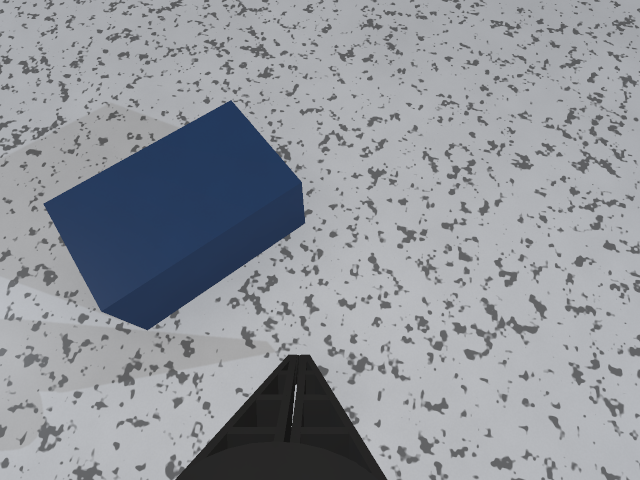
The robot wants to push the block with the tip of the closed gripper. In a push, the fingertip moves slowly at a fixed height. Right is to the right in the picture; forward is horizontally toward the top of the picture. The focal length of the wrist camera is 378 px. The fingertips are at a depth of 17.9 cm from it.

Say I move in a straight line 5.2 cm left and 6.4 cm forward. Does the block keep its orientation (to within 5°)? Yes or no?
Yes

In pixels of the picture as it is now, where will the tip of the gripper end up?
(205, 234)

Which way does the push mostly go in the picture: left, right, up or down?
up

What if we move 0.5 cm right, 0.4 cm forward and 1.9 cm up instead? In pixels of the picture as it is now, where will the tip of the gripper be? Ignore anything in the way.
(309, 344)

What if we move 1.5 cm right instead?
(330, 358)

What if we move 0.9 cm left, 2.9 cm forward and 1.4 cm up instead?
(279, 292)

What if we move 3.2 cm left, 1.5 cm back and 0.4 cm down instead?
(231, 392)
